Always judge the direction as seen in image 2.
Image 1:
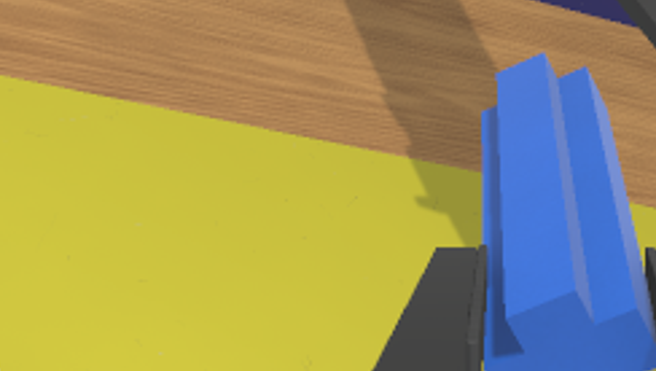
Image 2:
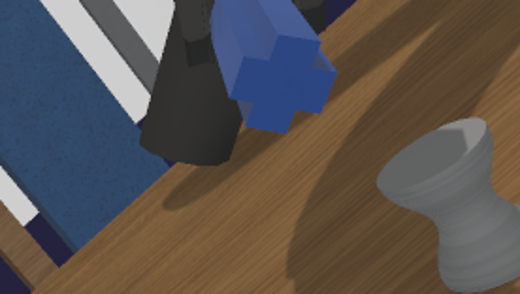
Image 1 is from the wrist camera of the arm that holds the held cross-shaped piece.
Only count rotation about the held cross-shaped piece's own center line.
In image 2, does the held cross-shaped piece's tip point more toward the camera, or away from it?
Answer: toward
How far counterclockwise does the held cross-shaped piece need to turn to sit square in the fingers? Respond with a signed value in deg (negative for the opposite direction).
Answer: 25.4
